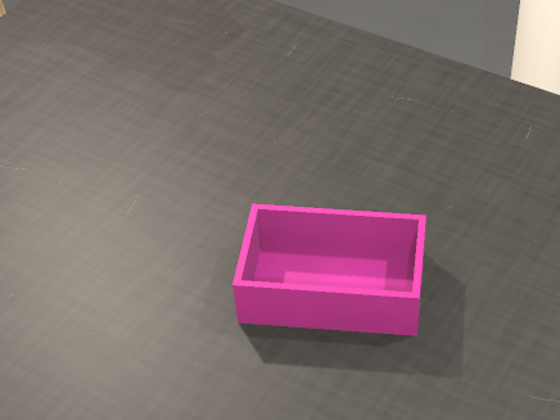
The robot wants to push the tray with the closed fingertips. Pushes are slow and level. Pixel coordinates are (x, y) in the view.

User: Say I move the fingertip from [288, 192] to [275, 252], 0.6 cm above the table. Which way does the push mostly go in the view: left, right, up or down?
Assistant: down

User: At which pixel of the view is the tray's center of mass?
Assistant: [333, 273]

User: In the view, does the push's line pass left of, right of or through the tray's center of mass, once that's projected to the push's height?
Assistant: Left of it

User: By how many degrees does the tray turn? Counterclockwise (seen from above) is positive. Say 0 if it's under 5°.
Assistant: 13
